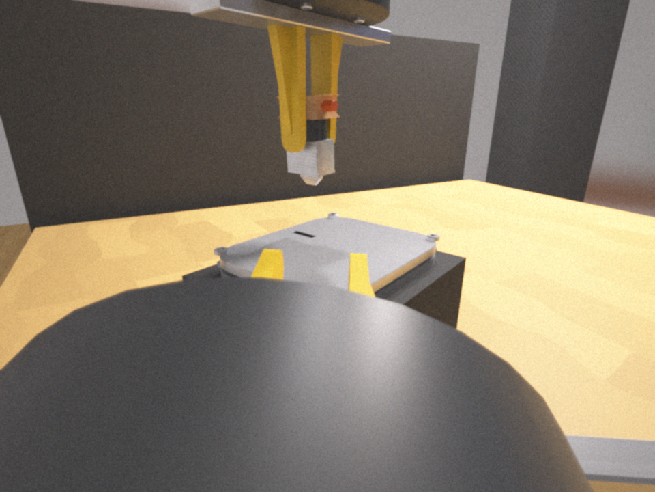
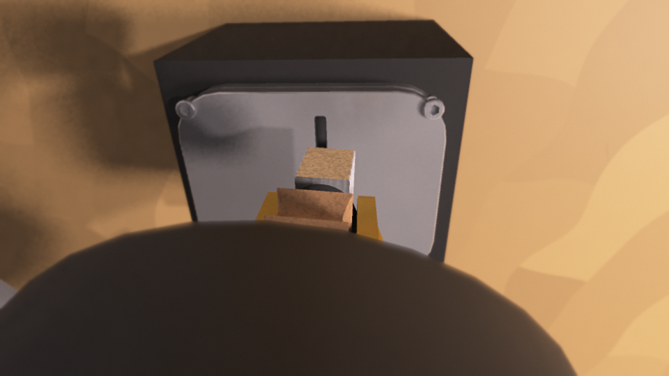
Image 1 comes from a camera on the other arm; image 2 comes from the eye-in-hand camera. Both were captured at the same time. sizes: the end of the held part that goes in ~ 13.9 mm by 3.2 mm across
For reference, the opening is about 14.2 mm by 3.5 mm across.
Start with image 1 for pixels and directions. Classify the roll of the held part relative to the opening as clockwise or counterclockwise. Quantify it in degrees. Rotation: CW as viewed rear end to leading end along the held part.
2° clockwise
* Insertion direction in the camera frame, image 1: [0.00, 0.94, 0.34]
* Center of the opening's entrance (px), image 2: (321, 136)
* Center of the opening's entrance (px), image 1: (303, 234)
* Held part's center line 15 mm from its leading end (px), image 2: (326, 200)

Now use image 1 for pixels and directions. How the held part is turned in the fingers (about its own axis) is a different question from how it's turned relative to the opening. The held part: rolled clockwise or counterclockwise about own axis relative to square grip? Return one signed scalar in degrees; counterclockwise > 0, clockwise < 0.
0
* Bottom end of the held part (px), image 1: (311, 184)
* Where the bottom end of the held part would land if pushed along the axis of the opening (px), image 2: (338, 138)
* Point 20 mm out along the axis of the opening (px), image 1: (303, 197)
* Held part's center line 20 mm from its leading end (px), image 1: (309, 144)

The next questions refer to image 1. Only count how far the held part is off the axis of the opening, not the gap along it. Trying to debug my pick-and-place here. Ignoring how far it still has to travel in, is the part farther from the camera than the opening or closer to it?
Farther

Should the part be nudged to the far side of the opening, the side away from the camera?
No

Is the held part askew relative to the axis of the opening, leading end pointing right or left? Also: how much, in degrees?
2° right

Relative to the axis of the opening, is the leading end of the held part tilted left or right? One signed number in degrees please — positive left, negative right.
-2
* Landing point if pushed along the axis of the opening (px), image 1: (312, 232)

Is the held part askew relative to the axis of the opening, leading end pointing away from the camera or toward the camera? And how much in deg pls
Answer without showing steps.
2° away

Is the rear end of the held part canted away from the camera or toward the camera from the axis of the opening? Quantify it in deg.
2° toward
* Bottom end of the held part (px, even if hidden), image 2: (333, 173)
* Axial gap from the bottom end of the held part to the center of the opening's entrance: 26.0 mm
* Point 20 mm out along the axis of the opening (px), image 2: (315, 162)
